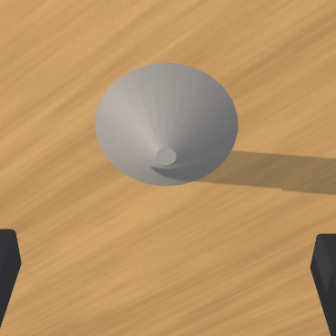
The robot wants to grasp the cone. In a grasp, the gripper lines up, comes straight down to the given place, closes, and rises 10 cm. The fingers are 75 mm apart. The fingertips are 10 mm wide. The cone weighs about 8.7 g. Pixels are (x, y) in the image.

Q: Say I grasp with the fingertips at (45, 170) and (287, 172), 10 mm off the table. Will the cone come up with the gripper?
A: No
